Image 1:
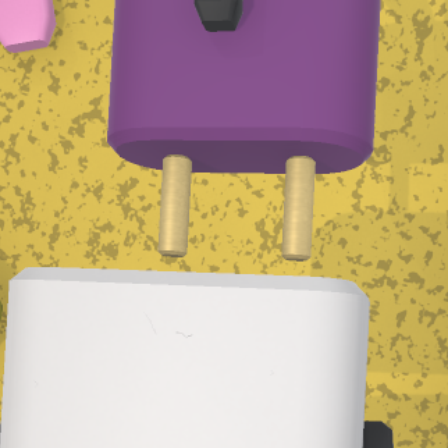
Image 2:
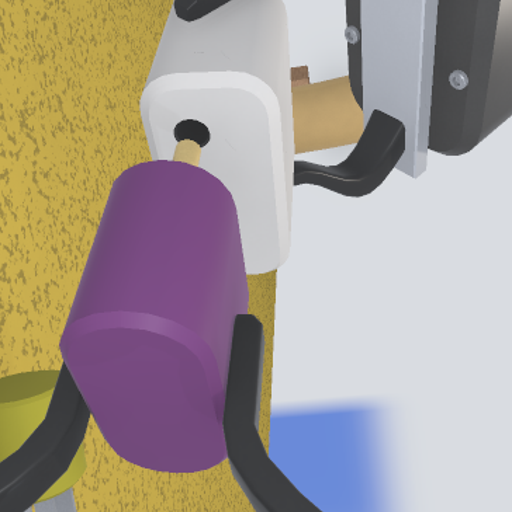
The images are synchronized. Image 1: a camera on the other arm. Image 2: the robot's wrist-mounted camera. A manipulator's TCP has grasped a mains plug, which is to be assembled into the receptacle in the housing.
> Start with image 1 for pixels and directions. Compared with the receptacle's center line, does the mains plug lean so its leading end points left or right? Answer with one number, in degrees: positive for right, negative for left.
0

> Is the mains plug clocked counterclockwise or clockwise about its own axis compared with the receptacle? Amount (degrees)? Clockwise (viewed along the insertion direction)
0°

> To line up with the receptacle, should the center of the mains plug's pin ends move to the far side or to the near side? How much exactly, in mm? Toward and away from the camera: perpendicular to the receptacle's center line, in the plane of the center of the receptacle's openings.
0 mm
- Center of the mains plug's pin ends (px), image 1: [233, 257]
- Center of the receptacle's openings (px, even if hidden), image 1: [231, 283]
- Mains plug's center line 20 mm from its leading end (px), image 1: [240, 125]
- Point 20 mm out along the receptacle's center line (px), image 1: [238, 151]
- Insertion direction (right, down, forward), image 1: [-0.05, 1.00, -0.02]
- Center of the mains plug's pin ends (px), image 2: [197, 189]
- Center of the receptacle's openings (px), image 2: [199, 175]
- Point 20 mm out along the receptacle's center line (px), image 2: [184, 254]
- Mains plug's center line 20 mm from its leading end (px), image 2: [180, 271]
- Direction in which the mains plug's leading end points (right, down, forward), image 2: [0.07, -0.72, 0.69]
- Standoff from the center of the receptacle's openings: 4 mm
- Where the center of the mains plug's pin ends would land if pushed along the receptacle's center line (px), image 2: [199, 175]
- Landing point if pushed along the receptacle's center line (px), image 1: [231, 283]
